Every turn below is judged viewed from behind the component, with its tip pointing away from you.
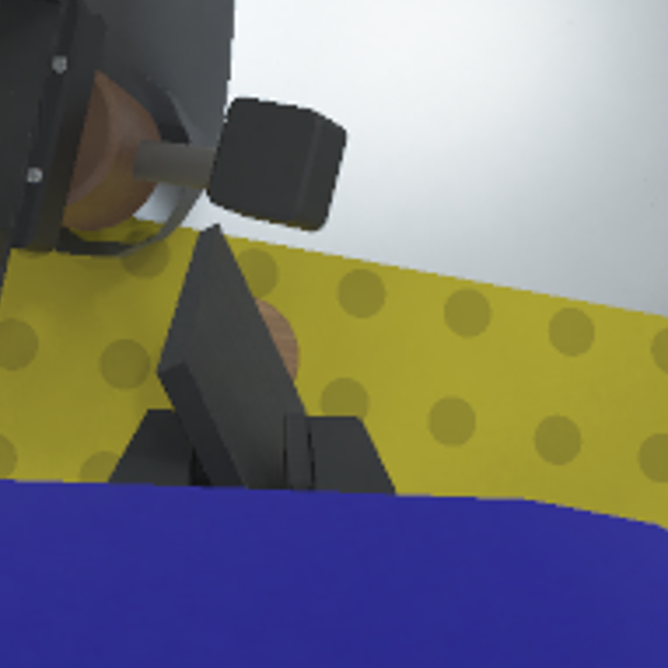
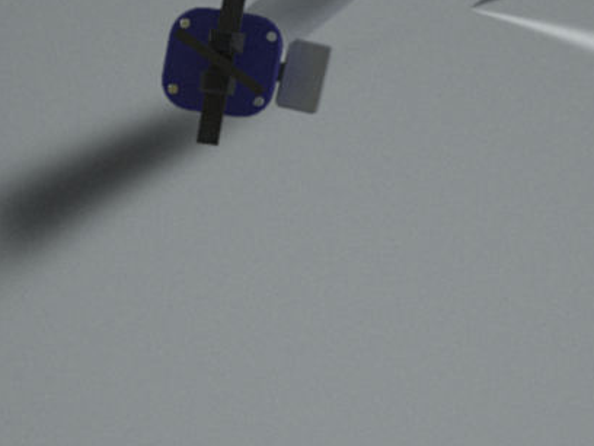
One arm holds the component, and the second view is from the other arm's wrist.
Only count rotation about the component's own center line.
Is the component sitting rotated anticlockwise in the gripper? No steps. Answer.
Yes

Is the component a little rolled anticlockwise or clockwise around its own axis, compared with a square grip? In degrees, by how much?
Anticlockwise, 27 deg
